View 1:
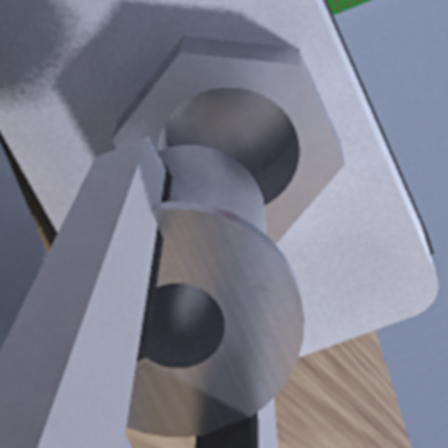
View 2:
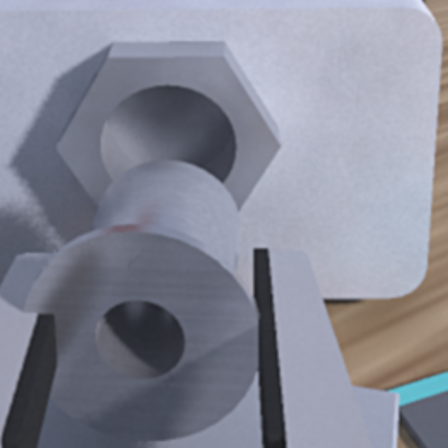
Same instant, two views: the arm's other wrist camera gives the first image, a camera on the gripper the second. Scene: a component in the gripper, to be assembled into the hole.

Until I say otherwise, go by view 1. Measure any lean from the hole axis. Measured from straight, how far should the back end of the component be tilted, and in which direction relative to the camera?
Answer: 5°, away from the camera
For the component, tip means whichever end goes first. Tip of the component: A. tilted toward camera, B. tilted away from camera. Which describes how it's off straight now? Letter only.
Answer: B
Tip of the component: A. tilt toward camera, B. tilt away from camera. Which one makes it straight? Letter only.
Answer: A
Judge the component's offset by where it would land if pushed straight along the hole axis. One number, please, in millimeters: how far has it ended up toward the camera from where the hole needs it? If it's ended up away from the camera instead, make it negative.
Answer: -4 mm
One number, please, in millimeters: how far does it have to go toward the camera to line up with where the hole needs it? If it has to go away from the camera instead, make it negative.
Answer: +4 mm
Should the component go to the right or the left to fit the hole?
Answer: It should go to the right.
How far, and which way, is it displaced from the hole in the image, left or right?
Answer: 6 mm left
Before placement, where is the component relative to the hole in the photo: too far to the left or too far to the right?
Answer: It's too far to the left.
